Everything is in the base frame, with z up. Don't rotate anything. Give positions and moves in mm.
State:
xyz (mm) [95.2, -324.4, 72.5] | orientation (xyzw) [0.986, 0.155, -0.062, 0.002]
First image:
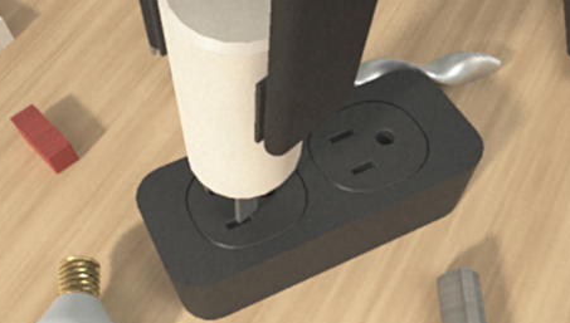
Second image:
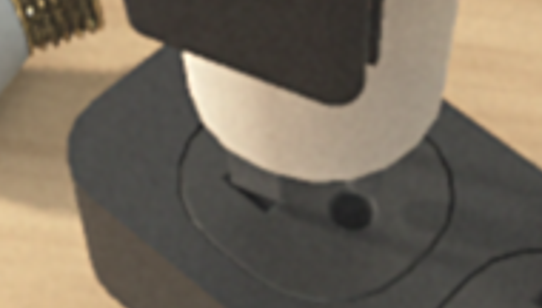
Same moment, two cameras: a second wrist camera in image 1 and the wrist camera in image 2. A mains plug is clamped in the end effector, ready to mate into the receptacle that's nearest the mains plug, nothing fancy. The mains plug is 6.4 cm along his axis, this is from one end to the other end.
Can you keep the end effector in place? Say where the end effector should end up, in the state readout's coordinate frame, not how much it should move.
[95.2, -324.4, 72.5]
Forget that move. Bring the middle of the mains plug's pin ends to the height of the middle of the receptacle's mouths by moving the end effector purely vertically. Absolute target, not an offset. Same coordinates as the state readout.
[95.2, -324.4, 68.5]
